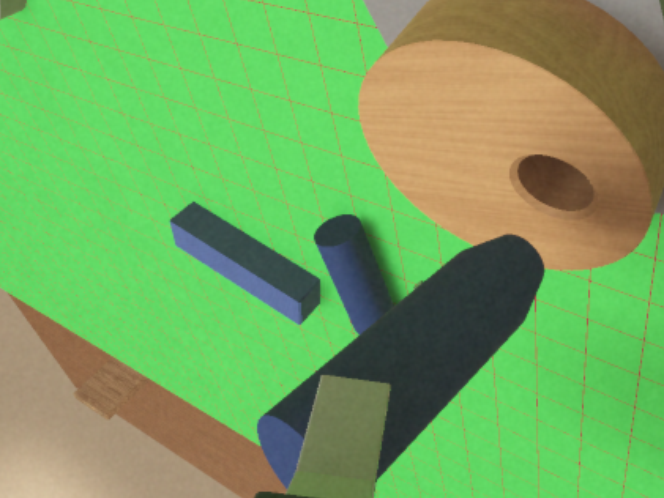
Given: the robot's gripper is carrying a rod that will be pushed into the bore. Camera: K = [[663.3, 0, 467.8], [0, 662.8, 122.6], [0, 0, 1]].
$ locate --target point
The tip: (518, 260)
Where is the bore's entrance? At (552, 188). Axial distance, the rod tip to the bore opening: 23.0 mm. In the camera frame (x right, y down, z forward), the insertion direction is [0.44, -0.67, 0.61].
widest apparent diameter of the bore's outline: 82 px
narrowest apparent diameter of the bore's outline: 48 px
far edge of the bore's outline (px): (542, 208)
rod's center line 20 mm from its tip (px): (466, 310)
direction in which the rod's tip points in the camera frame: [0.60, -0.37, 0.71]
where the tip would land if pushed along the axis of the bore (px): (555, 187)
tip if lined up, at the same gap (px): (516, 261)
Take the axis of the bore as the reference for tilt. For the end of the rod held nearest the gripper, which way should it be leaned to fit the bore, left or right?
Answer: right
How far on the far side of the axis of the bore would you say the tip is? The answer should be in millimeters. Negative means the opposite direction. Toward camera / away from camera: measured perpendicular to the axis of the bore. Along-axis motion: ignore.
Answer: -0.8
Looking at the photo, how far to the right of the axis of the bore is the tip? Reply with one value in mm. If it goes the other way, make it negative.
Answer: +0.4
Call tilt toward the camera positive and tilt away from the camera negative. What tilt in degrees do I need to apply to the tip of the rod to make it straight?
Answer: +14°
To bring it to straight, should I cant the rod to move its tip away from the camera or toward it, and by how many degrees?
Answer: Tip toward the camera, 14°
